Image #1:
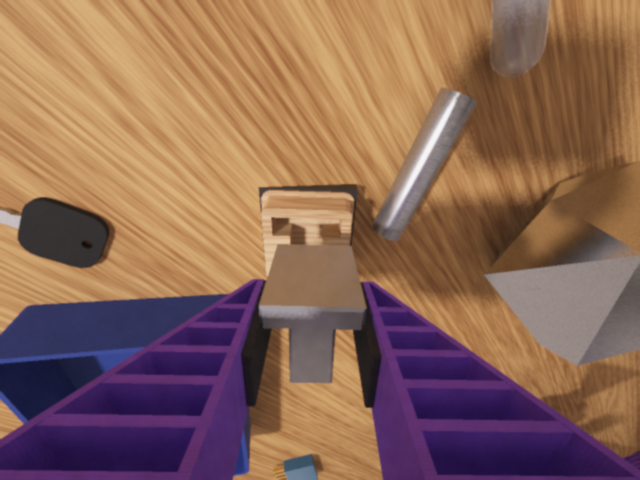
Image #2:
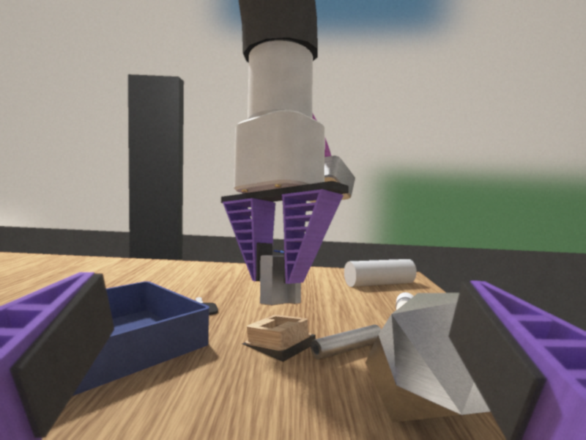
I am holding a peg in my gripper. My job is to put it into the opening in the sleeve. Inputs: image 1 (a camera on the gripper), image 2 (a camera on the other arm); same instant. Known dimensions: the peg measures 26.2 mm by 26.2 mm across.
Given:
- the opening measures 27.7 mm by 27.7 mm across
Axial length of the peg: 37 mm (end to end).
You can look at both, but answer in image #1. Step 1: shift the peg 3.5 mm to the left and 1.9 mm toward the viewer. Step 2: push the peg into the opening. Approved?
No. Tilt the peg's back end 9 deg away from the viewer, pivoting on its leading end. Then make that move, and push it straight in.

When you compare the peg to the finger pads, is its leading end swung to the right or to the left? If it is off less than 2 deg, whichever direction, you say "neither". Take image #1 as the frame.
neither
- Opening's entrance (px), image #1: x=306, y=247
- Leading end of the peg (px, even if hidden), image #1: x=313, y=275
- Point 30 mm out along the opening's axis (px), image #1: x=302, y=298
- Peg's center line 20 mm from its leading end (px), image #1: x=312, y=308
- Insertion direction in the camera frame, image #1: [0.01, -0.54, 0.84]
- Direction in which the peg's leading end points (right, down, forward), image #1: [-0.01, -0.41, 0.91]
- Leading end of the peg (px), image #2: x=277, y=303
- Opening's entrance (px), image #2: x=277, y=322
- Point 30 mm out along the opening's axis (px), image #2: x=273, y=284
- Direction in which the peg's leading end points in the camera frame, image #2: [-0.01, 1.00, -0.09]
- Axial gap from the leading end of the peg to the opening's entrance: 15.5 mm
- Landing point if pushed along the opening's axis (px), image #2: x=278, y=323
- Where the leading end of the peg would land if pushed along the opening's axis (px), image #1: x=314, y=251

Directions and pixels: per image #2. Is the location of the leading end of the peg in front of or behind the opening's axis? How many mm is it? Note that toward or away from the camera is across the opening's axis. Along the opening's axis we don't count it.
In front, 3.9 mm

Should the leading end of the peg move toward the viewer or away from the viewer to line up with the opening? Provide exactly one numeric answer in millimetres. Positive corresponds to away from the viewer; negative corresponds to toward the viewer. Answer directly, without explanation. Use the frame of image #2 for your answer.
3.9

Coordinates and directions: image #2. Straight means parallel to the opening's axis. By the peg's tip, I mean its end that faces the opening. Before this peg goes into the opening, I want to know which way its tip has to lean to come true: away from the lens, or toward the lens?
Away from the lens

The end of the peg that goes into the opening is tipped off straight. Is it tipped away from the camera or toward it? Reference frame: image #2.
toward
